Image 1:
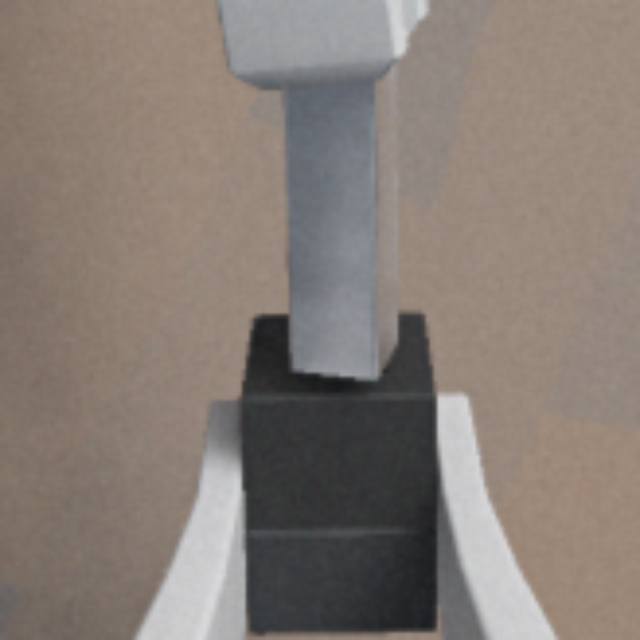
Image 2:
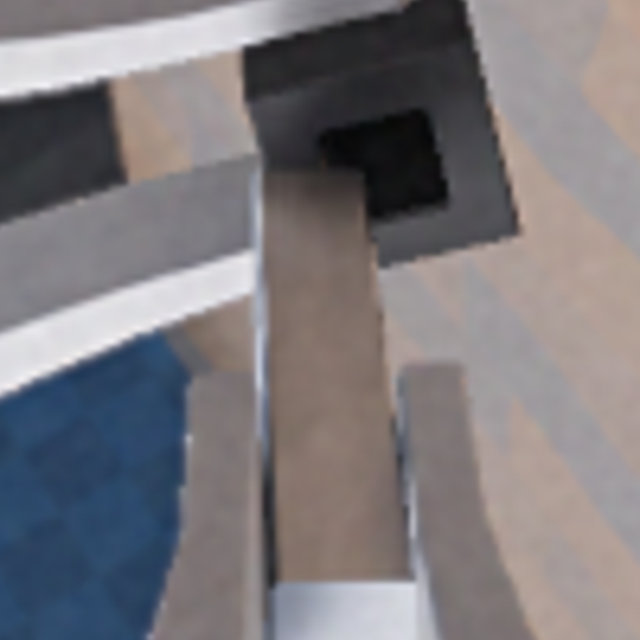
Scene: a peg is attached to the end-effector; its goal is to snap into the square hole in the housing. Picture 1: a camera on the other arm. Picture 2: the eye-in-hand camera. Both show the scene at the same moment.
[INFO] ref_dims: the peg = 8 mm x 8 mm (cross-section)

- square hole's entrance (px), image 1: [338, 351]
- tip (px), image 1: [345, 354]
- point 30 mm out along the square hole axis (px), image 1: [333, 38]
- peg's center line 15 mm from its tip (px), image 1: [342, 193]
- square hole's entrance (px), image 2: [385, 169]
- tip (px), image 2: [307, 217]
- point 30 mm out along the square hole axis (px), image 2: [425, 435]
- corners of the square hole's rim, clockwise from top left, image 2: [317, 136], [428, 109], [452, 203], [344, 228]
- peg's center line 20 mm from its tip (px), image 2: [322, 391]
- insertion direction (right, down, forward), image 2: [-0.05, -0.37, 0.93]
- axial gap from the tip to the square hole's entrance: 2.7 mm
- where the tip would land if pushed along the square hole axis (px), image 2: [305, 196]
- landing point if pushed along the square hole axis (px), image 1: [345, 382]
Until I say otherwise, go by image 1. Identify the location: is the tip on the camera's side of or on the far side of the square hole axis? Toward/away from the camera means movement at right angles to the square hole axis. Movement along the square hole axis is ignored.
camera's side
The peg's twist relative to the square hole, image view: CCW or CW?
CW
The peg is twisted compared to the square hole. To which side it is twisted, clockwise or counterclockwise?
Clockwise
